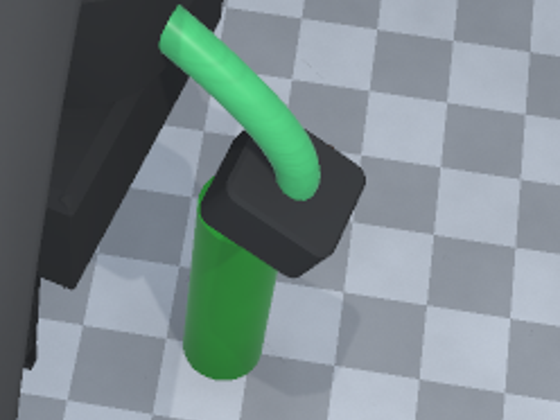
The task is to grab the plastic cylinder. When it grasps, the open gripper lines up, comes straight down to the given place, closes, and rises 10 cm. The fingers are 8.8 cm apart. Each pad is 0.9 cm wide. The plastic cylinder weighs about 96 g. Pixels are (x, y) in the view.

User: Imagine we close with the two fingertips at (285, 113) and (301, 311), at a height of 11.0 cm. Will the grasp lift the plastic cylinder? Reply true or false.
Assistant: false
